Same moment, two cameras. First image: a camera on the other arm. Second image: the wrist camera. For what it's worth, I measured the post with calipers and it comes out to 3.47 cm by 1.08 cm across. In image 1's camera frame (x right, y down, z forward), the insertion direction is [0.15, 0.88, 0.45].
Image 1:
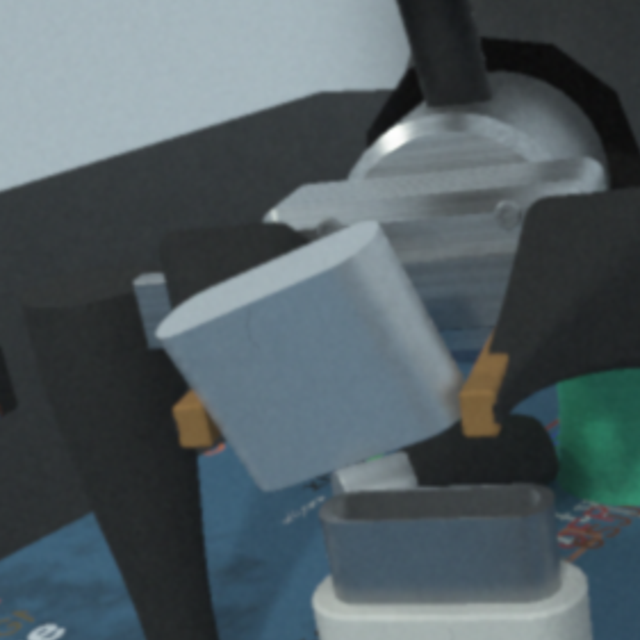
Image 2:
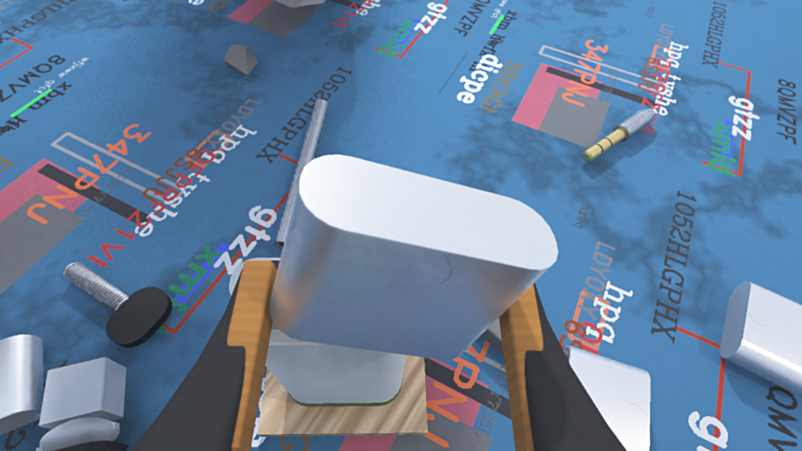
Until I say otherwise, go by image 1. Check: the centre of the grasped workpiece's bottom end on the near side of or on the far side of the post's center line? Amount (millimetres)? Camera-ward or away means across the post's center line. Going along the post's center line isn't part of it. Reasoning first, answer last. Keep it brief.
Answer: Image 1: lower end at (362, 440), post at (434, 503)
Image 2: lower end at (375, 316), post at (315, 281)
Let g be the gap along the axis, d the offset away from image 1's camera, and s the offset to the right in image 1
s ≈ -9.2 mm
In image 1 it looks 11.1 mm out along the axis: 0.9 g + 0.43 d + 0.01 s = 11.1
In image 2 it looks -9.5 mm out along the axis: 0.45 g - 0.89 d + 0.06 s = -9.5
Solving: g = 6.1 mm, d = 13.2 mm
=> 13.2 mm to the far side
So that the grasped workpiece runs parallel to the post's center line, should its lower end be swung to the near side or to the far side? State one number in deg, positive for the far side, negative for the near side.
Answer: -4
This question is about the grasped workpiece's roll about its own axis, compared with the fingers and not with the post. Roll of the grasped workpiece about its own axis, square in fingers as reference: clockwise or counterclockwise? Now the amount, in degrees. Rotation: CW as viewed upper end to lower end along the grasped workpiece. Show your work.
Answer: Across its lower end, its midline runs from (261, 476) to (470, 402)
Square in the fingers, that would run from (262, 474) to (470, 403)
So it's rolled about 2° counterclockwise
=> 2° counterclockwise
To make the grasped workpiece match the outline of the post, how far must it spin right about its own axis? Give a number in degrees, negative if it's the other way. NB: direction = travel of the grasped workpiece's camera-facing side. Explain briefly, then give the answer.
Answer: Across its lower end, its midline runs from (261, 476) to (470, 402)
Matched to the post, that would run from (261, 477) to (471, 400)
So it's rolled about 1° left
=> 1
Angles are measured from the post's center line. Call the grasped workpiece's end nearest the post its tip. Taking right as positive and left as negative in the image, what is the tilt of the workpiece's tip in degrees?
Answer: 20°
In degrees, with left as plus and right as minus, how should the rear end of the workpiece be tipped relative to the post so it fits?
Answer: -20°
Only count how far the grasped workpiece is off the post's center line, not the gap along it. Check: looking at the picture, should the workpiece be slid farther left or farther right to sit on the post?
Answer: Farther right
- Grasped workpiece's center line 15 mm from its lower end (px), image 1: (313, 361)
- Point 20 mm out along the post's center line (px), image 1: (415, 374)
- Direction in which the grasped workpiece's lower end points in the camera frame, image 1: [0.47, 0.75, 0.47]
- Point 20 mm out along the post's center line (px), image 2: (299, 229)
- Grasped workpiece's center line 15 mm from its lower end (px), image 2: (403, 270)
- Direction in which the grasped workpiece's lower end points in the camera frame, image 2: [-0.34, 0.64, 0.69]
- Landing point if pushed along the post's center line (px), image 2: (375, 328)
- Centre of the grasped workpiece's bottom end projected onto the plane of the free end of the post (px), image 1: (368, 476)
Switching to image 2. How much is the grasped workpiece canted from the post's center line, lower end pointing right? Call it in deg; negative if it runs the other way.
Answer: -20
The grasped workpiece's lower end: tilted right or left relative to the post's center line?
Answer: Left
